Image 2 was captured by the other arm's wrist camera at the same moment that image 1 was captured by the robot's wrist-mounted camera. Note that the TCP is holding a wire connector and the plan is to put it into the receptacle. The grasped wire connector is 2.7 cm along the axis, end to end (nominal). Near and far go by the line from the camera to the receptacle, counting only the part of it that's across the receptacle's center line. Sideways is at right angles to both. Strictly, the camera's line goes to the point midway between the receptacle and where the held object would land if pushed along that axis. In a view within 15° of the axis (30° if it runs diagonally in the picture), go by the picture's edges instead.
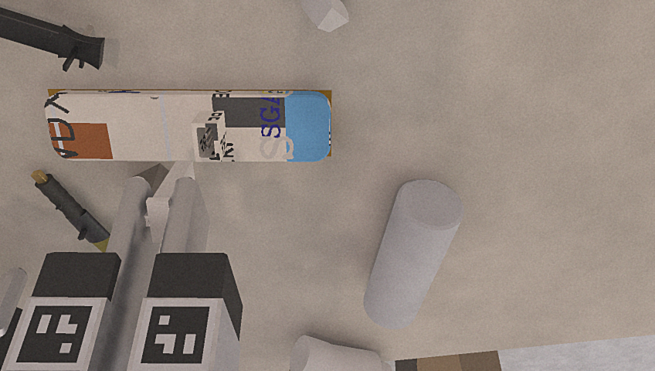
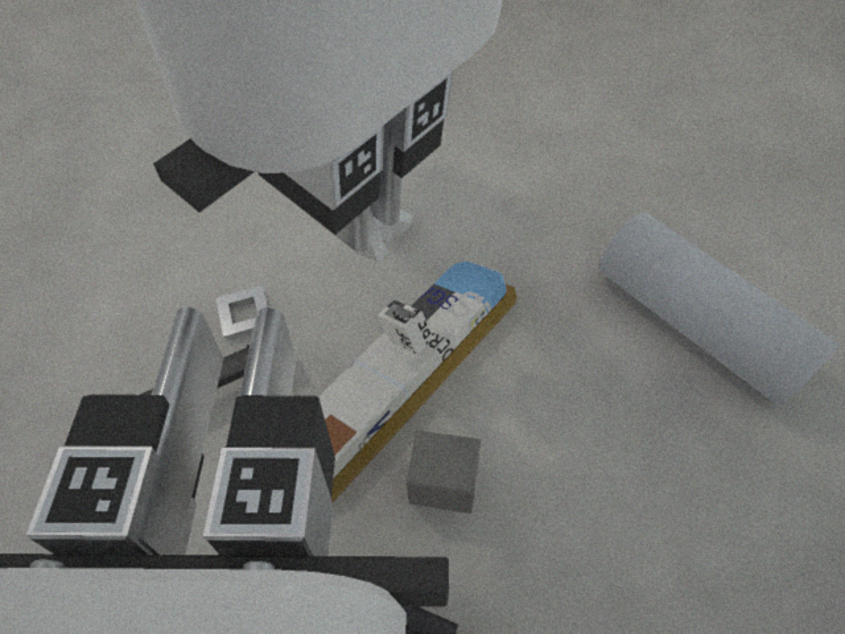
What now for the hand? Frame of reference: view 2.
It's lined up and straight, so slide it straight in.
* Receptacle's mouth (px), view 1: (205, 142)
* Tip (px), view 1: (186, 176)
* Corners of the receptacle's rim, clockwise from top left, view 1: (196, 127), (212, 127), (215, 157), (199, 157)
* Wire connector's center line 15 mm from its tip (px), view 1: (173, 199)
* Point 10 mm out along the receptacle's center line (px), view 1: (199, 154)
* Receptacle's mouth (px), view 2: (399, 313)
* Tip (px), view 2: (372, 253)
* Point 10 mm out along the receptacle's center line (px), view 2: (390, 292)
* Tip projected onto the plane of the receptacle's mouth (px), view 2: (399, 313)
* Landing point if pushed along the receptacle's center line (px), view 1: (205, 142)
